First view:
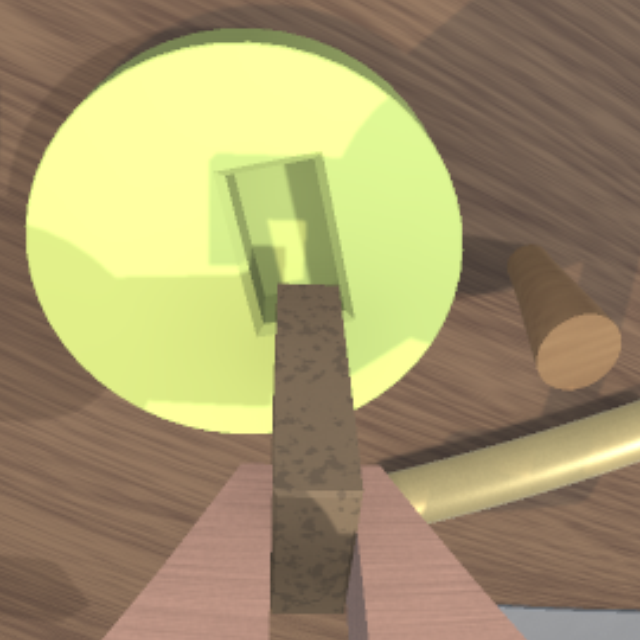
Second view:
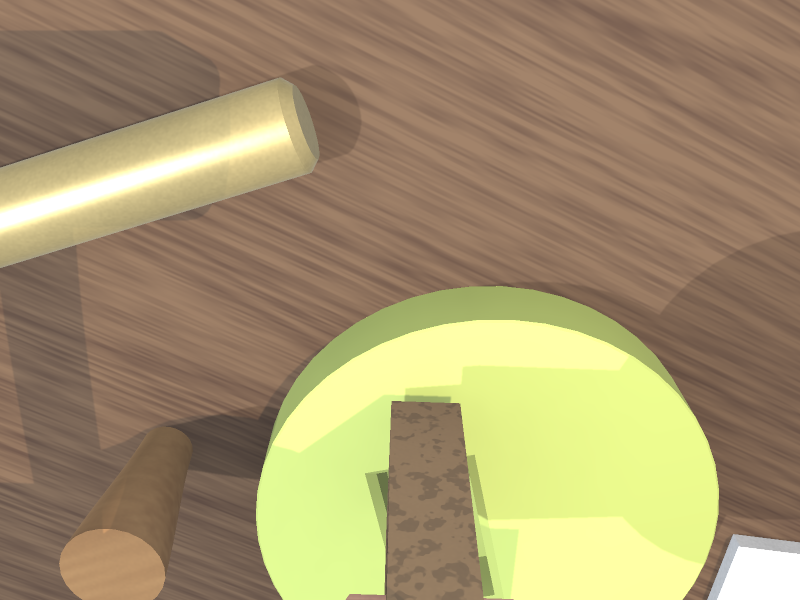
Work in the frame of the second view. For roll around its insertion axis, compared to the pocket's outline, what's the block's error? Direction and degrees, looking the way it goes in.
Clockwise 14°
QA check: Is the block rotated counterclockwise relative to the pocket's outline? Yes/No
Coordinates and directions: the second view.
No
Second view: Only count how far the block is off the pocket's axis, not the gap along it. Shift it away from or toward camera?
Away
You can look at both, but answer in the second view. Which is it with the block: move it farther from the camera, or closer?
Move it farther from the camera, 22.4 mm.
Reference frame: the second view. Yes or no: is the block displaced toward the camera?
Yes
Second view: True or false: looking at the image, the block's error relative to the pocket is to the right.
False
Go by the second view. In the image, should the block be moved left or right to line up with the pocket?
Right
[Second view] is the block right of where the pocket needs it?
no
